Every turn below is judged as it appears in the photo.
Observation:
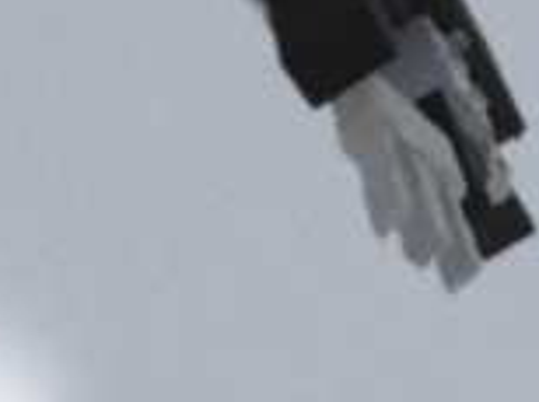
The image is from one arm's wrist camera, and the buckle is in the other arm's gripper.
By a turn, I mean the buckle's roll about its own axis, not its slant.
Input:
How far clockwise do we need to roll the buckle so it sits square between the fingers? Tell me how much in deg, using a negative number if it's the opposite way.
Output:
14

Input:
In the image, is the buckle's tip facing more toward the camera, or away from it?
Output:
toward

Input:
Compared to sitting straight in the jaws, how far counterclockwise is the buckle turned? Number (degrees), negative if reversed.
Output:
14
